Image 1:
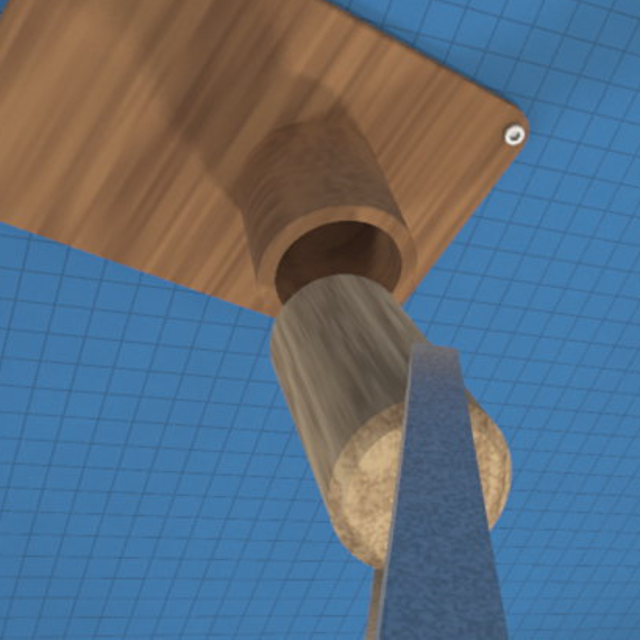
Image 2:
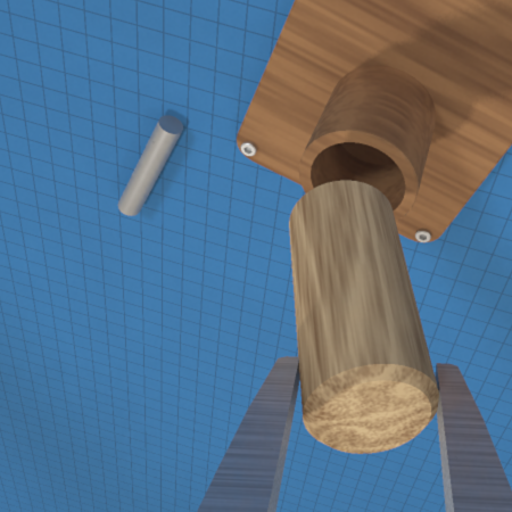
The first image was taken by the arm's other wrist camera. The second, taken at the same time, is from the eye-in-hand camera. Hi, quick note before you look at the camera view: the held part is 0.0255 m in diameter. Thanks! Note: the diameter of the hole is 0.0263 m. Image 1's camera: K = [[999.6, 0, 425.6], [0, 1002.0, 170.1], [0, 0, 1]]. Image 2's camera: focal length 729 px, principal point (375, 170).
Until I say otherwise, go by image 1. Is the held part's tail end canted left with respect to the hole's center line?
No
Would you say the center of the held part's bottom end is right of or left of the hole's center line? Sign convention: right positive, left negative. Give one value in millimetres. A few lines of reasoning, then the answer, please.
Tip at (337, 337), hole at (339, 274)
Gap along the axis ≈ 19.7 mm
Pushed straight in, it lands at (317, 273)
Its miss has a component of 20.3 px left
Scale that way ≈ 4.98 px/mm
Offset = 20.3 / 4.98 = 4.1 mm
Final answer: -4.1
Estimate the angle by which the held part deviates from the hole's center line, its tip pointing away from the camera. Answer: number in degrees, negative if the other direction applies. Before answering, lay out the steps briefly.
Tip at (337, 337)
30 mm back along its center line: (376, 405)
If it were straight, that would be at (374, 459)
The difference has a component of 41.8 px closer to the camera
At about 4.3 px/mm, that's 41.8 / 4.3 = 9.7 mm
Its tail end leans asin(9.7 / 30) = 19° that way, so its tip points farther from the camera
Final answer: 19
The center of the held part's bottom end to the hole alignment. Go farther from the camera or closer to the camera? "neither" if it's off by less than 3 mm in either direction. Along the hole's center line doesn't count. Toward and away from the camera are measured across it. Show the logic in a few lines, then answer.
Image 1: tip at (337, 337), hole at (339, 274)
Image 2: tip at (340, 217), hole at (357, 182)
Let g be the gap along the axis, d the offset away from image 1's camera, and s the offset to the right in image 1
s ≈ -4.1 mm
In image 1 it looks 10.9 mm out along the axis: 0.63 g + 0.77 d + 0.01 s = 10.9
In image 2 it looks -0.9 mm across the axis (right is positive): -0.79 d + 0.61 s = -0.9
Solving: g = 19.8 mm, d = -2.0 mm
Final answer: neither
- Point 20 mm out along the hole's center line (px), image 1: (360, 338)
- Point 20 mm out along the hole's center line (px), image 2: (339, 231)
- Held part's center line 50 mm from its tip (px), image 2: (367, 384)
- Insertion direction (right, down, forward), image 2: [0.20, -0.60, 0.77]
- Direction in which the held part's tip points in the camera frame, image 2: [-0.14, -0.58, 0.80]
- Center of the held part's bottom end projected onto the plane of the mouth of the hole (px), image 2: (358, 169)
